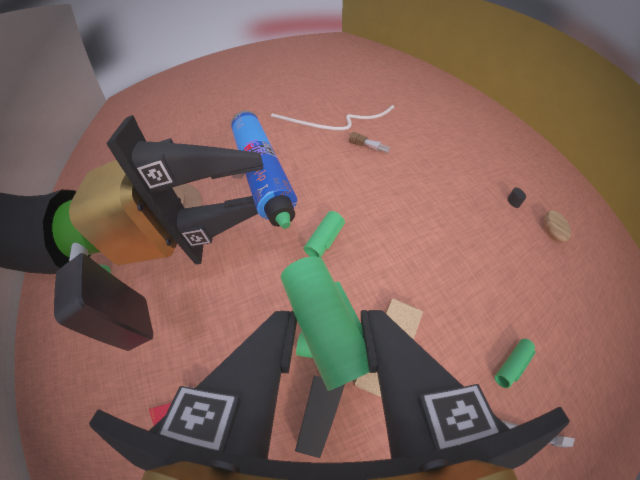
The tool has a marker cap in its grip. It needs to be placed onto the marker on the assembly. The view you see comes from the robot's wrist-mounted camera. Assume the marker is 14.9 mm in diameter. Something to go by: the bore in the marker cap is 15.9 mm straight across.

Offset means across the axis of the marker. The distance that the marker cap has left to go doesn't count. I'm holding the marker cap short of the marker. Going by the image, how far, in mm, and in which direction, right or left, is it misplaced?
1.1 mm, left
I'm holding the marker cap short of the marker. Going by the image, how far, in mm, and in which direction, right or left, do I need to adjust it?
1.1 mm, right
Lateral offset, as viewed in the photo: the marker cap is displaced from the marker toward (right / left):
Left
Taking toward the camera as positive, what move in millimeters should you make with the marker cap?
-3.5 mm
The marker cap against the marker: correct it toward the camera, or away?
away
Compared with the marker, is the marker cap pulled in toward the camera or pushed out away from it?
Pulled in
